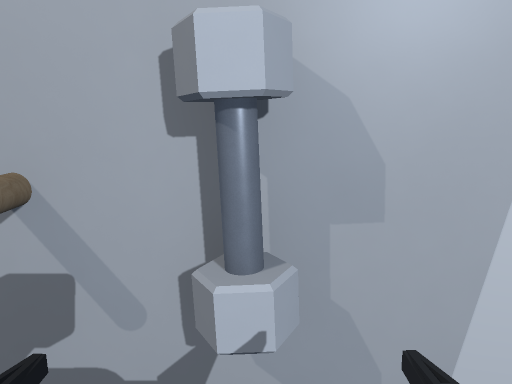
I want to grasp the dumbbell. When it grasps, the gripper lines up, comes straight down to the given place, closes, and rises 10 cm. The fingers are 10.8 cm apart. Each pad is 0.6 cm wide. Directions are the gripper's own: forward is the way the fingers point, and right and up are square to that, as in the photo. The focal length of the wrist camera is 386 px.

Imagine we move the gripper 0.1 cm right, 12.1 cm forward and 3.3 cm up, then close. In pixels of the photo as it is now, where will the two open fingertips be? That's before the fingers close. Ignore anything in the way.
[149, 186] and [330, 184]

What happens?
It's held firmly, and lifts cleanly.
